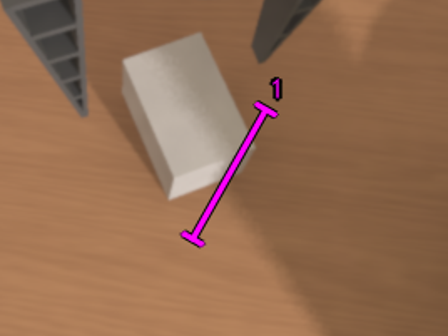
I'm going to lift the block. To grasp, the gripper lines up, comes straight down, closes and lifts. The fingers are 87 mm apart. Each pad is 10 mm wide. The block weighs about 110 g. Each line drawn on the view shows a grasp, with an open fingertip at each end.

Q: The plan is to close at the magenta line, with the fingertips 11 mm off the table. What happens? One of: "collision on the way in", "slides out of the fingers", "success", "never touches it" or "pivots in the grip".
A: slides out of the fingers
